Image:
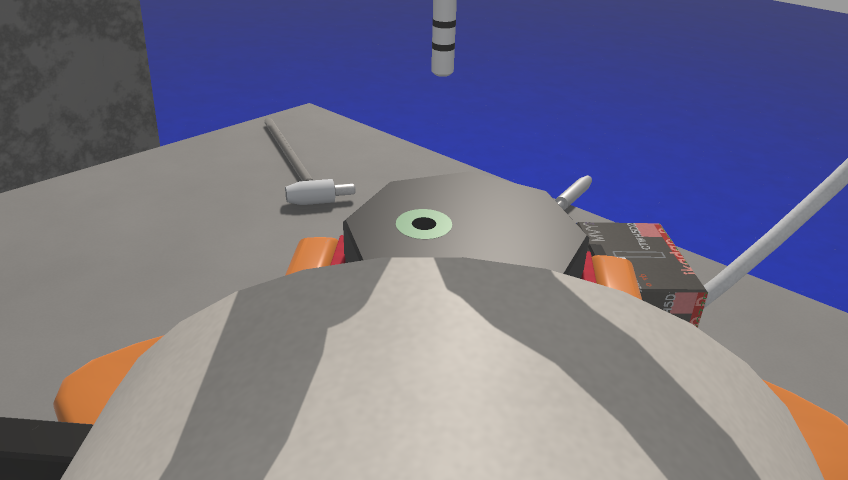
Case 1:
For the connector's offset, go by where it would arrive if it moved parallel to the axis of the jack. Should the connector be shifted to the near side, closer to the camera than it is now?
Yes
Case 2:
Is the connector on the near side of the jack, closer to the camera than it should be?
No
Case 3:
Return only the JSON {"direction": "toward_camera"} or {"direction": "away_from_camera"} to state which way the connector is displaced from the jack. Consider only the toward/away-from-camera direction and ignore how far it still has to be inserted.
{"direction": "away_from_camera"}
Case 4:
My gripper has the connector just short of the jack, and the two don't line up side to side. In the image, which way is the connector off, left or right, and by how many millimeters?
Right, 2.2 mm
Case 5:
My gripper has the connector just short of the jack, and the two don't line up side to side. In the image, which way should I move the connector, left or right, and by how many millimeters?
Left, 2.2 mm
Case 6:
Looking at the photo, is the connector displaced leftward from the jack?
No
